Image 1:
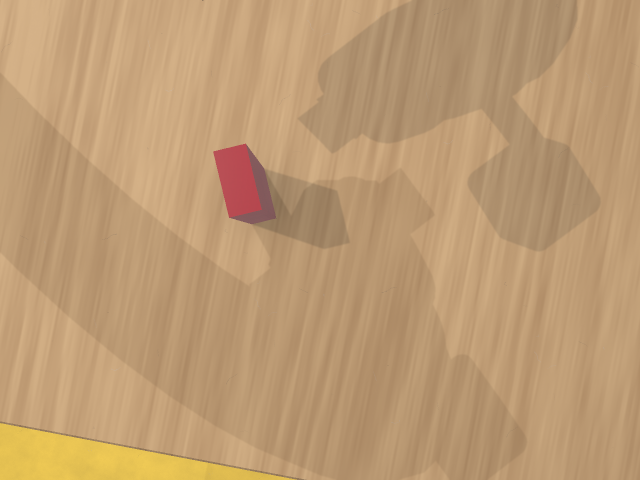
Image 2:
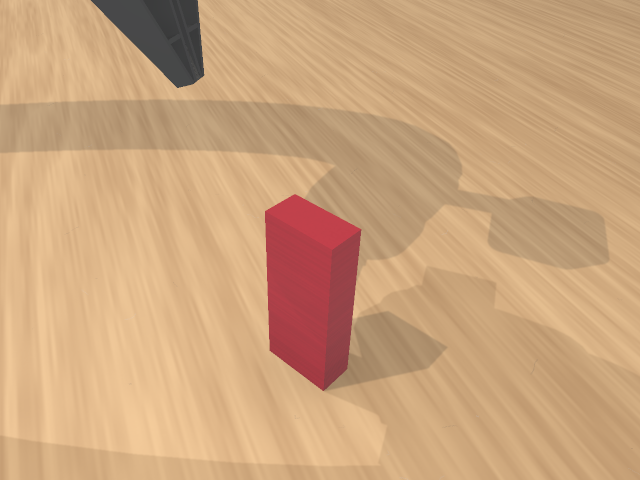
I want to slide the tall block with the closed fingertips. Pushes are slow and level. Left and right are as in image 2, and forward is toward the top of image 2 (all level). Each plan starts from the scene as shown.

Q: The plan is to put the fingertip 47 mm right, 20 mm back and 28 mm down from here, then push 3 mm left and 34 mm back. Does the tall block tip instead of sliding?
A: Yes

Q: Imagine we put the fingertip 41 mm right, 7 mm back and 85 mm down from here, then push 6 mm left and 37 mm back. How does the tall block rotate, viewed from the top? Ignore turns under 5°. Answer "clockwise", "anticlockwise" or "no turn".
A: anticlockwise

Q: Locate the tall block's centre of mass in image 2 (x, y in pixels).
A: (309, 297)
